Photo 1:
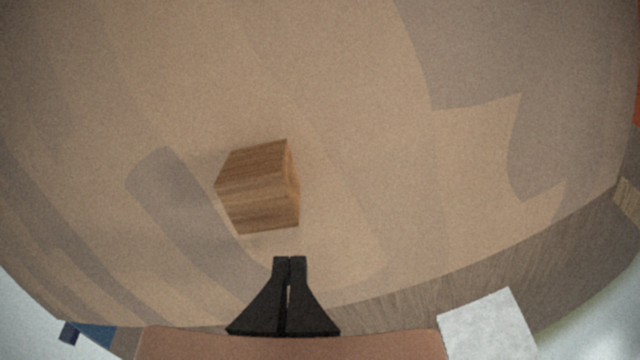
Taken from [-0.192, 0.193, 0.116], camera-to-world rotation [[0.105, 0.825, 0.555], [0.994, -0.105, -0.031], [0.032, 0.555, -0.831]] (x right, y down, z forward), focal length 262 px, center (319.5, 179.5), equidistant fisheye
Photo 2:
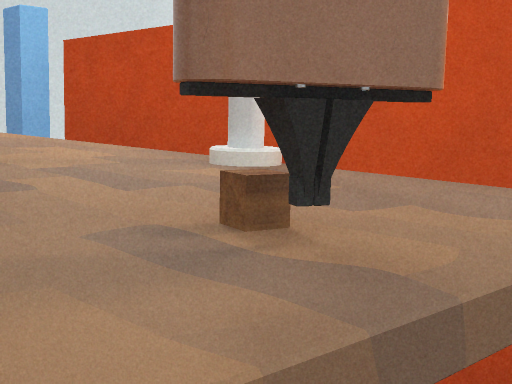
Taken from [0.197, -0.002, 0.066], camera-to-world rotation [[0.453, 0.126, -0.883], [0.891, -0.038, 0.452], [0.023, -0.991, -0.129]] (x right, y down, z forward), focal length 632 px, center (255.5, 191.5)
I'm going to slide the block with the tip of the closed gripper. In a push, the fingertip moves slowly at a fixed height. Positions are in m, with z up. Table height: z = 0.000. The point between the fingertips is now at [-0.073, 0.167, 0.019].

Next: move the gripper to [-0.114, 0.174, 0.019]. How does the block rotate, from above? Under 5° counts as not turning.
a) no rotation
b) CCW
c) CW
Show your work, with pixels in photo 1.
The push goes from [290, 261] to [289, 206].
In photo 1, it goes mostly up.
The center of mass is at [262, 186]. Projected to the push's height, it's at [260, 191].
The push's line passes right of the center of mass.
Pushing up, right of the center of mass, turns it counterclockwise.
Answer: b

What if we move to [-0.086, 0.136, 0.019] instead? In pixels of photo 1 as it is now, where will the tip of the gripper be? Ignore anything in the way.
[234, 249]
